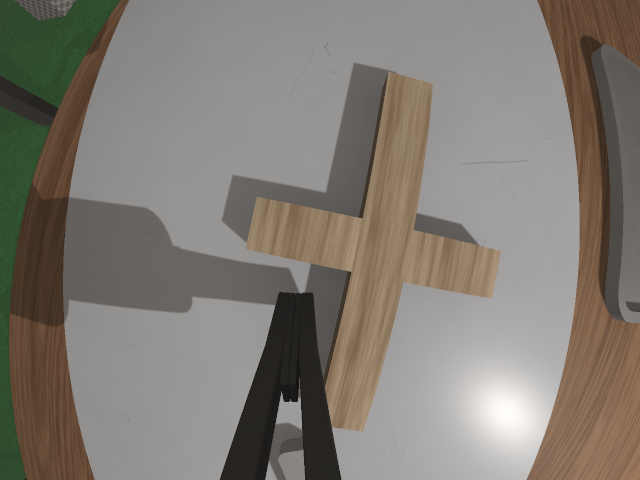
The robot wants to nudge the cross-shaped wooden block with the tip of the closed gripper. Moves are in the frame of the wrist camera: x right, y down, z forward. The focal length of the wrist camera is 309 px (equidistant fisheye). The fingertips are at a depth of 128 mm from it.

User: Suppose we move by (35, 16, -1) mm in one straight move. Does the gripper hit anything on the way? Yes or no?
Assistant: Yes
